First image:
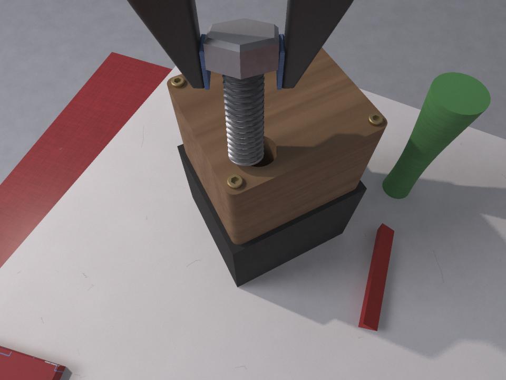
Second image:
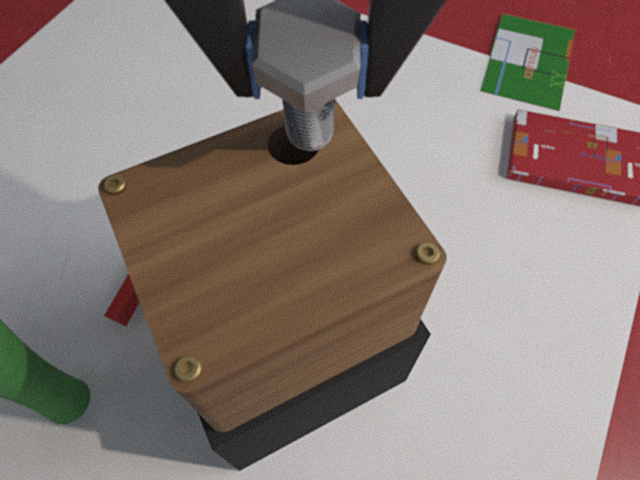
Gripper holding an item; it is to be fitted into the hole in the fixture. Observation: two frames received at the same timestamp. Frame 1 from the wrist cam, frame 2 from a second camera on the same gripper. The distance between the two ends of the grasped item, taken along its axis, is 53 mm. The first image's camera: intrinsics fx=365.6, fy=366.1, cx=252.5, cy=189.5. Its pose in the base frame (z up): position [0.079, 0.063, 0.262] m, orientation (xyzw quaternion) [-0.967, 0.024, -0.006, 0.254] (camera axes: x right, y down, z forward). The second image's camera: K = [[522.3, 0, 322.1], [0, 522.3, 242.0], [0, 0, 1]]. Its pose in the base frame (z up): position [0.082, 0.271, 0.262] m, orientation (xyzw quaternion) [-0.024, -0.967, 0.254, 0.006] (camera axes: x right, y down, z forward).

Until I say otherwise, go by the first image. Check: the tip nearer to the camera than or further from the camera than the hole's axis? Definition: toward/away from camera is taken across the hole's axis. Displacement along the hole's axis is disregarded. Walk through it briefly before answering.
The first image: tip at (246, 155), hole at (258, 150)
The second image: tip at (309, 129), hole at (293, 144)
Let g be the gap along the axis, d the offset away from the first image's camera, and s the offset to the right in the first image
s ≈ -5.3 mm
In the first image it looks -2.2 mm out along the axis: 0.58 g + 0.81 d + 0.02 s = -2.2
In the second image it looks 4.5 mm out along the axis: 0.64 g - 0.76 d + 0.06 s = 4.5
Solving: g = 2.4 mm, d = -4.3 mm
=> nearer
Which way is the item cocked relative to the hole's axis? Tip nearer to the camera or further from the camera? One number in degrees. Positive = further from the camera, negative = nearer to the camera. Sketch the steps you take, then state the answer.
If it were straight, the item would be seen about 35° from end-on
It's seen about 53° from end-on
Its rear end leans 53 - 35 = 18° further from the camera, so its tip points nearer to the camera
=> -18
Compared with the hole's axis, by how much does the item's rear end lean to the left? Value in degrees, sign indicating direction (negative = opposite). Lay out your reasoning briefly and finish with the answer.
Tip at (246, 155)
50 mm back along its center line: (242, 39)
If it were straight, that would be at (243, 65)
The difference has a component of 1.7 px to the left
At about 3.02 px/mm, that's 1.7 / 3.02 = 0.6 mm
Its rear end leans asin(0.6 / 50) = 1° that way, so its tip points to the right
=> 1
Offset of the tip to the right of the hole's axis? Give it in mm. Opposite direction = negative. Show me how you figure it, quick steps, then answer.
Tip at (246, 155), hole at (258, 150)
Gap along the axis ≈ 2.4 mm
Pushed straight in, it lands at (246, 158)
Its miss has a component of 11.9 px to the left
Scale that way ≈ 2.24 px/mm
Offset = 11.9 / 2.24 = 5.3 mm
=> -5.3
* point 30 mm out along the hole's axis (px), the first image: (259, 104)
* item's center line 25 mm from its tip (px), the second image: (308, 93)
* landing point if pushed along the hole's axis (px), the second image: (309, 134)
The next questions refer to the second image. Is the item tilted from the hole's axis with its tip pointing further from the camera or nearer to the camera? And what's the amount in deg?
18 deg further
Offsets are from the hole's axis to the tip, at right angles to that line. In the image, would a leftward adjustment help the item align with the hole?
Yes
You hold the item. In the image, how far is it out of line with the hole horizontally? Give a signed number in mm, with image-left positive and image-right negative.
-5.5 mm
